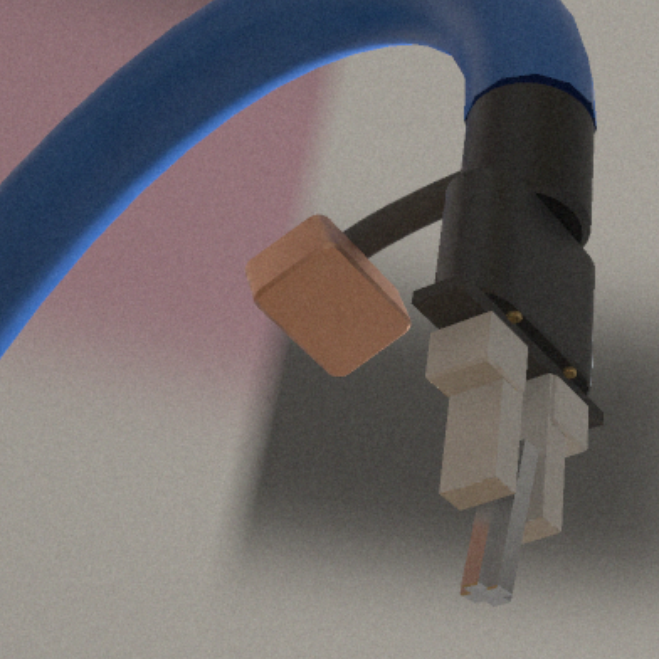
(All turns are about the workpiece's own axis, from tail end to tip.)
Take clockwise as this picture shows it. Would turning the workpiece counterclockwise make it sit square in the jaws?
No
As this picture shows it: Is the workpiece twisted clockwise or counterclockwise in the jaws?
Counterclockwise
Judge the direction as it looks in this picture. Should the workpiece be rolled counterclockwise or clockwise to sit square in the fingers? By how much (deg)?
Clockwise, 7°
